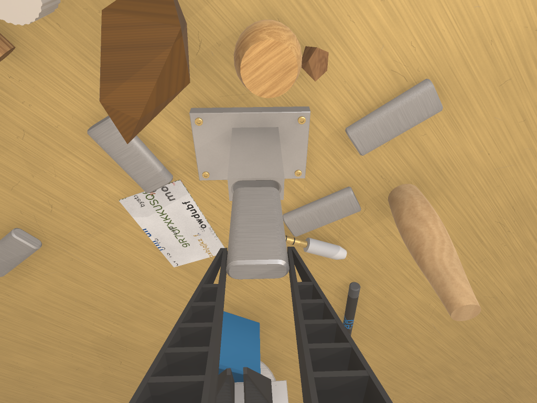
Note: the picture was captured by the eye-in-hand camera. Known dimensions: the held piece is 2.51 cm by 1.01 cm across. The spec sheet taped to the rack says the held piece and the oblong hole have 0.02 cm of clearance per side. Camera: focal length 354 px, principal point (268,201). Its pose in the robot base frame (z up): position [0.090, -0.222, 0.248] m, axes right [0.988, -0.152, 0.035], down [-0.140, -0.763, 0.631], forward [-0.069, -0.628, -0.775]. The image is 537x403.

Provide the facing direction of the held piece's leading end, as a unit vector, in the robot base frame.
[-0.02, -0.12, -0.99]
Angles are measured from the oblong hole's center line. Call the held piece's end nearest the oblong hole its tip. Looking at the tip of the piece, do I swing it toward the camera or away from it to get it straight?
Toward
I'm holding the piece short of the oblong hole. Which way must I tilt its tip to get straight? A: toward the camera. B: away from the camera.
A
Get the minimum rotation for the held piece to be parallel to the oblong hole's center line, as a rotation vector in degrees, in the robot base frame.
[7, -1, 0]
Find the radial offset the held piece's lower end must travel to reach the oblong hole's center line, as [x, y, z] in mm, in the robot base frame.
[0.0, 0.0, 0.0]
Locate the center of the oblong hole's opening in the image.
(256,189)
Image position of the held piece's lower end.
(256,194)
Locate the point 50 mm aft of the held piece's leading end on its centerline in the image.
(257,256)
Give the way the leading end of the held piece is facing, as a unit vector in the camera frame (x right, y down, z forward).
[-0.04, -0.53, 0.85]
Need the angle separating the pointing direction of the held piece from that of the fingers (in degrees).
1 degree
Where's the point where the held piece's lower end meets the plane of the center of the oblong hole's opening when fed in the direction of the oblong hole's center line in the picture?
(256,189)
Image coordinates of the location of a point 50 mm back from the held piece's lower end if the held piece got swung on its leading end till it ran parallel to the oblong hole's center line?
(257,266)
